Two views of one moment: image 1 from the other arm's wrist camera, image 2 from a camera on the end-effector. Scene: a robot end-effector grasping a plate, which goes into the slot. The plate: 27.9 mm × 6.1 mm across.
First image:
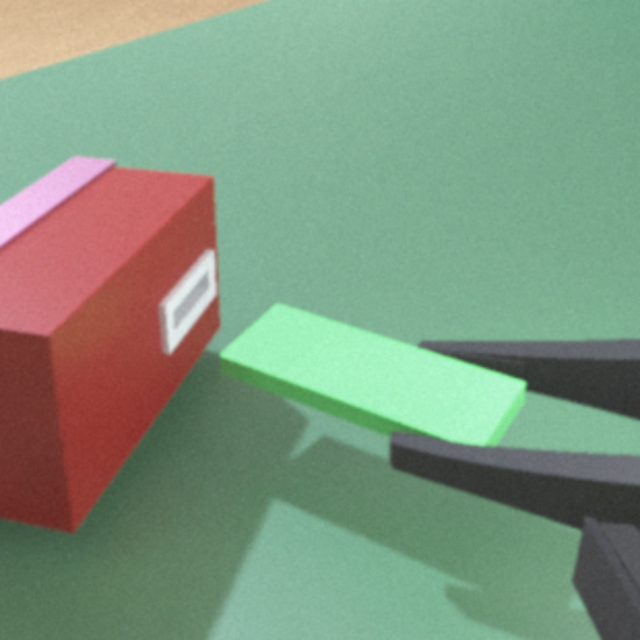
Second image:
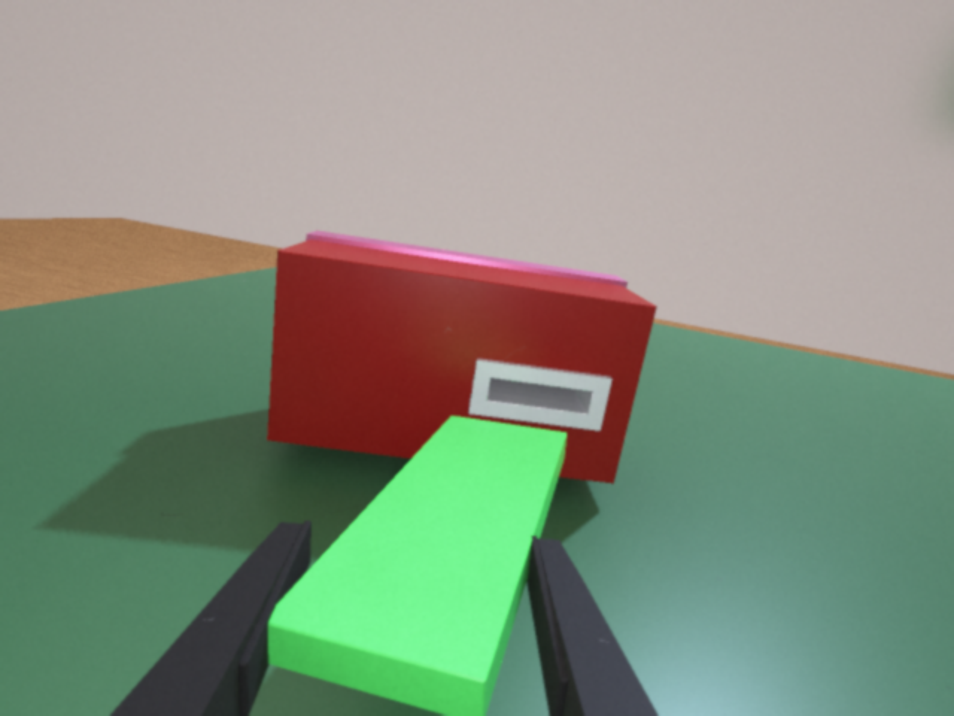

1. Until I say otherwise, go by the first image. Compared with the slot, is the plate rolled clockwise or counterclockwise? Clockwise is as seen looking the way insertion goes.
Counterclockwise
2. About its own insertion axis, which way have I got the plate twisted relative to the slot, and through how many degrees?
Counterclockwise, through 6 degrees.
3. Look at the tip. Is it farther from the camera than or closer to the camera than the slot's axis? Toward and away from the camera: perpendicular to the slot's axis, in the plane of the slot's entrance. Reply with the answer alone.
Closer
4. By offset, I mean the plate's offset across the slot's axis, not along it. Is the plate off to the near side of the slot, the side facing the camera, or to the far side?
near
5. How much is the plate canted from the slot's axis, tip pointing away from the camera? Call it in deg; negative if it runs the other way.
+15
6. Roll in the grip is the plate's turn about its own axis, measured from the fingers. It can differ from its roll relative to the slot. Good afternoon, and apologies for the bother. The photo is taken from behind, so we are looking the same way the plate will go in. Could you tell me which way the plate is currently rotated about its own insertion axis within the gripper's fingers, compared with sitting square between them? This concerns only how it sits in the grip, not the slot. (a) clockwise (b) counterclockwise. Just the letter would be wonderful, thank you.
b
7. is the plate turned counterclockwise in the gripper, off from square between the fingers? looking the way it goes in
yes
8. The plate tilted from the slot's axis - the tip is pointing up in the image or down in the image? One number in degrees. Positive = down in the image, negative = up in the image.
-9
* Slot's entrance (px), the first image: (192, 299)
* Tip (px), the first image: (249, 337)
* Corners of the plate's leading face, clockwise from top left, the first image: (218, 354), (276, 303), (278, 321), (220, 373)
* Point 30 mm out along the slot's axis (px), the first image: (290, 312)
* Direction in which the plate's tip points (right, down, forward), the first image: [-0.83, -0.21, 0.52]
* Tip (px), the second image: (507, 436)
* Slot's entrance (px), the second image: (540, 396)
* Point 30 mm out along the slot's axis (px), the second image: (558, 443)
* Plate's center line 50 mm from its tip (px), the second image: (437, 553)
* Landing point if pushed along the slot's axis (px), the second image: (500, 404)
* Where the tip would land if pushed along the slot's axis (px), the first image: (180, 327)
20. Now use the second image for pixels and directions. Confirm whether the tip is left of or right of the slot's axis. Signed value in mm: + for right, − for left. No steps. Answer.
-11
